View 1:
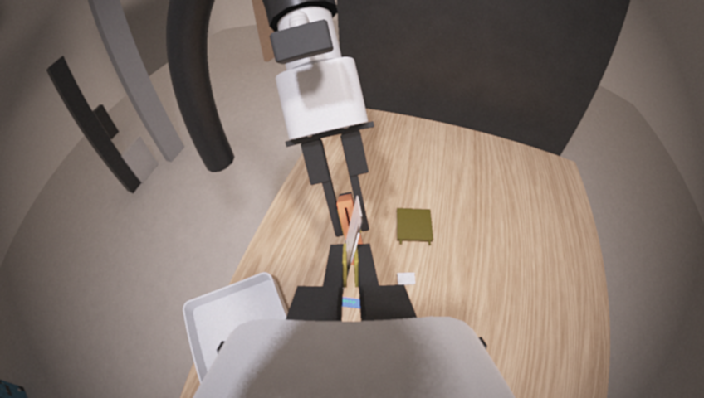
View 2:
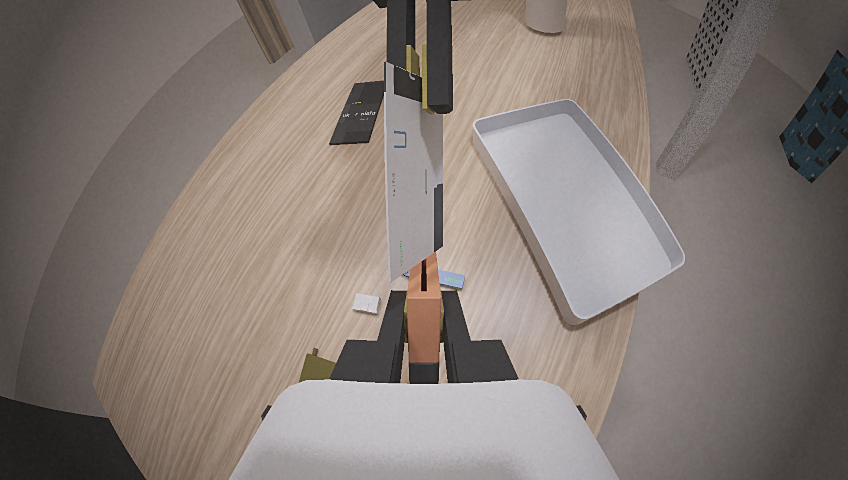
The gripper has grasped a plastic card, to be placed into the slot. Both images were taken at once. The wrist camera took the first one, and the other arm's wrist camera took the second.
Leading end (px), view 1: (350, 223)
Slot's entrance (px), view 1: (351, 234)
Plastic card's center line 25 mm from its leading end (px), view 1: (350, 231)
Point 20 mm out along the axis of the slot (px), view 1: (351, 241)
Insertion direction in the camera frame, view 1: [0.00, -0.19, 0.98]
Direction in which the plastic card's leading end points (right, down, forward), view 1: [-0.01, -0.19, 0.98]
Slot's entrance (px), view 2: (424, 268)
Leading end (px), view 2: (420, 262)
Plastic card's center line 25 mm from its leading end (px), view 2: (419, 210)
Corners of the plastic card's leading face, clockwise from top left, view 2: (390, 281), (440, 247), (441, 247), (392, 281)
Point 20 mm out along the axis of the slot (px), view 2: (424, 232)
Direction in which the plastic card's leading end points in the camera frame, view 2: [0.01, 0.96, 0.27]
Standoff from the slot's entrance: 9 mm
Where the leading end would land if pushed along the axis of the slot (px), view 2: (420, 279)
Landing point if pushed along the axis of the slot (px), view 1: (350, 220)

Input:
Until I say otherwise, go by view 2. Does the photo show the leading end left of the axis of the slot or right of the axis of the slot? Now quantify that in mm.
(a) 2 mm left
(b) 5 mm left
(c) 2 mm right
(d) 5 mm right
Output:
a

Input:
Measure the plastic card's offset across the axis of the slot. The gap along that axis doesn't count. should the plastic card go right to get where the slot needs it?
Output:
yes

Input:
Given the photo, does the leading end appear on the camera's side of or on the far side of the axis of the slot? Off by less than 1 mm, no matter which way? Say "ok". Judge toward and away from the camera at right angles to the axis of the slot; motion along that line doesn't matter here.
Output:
Camera's side

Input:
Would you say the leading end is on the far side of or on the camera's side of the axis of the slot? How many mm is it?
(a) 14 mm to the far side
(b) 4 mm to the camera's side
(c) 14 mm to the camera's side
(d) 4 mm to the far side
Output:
c

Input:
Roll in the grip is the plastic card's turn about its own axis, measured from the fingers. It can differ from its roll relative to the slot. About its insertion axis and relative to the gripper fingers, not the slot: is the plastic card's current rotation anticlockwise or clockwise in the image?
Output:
clockwise

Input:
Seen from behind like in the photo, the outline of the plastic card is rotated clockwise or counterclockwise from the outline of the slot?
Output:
clockwise
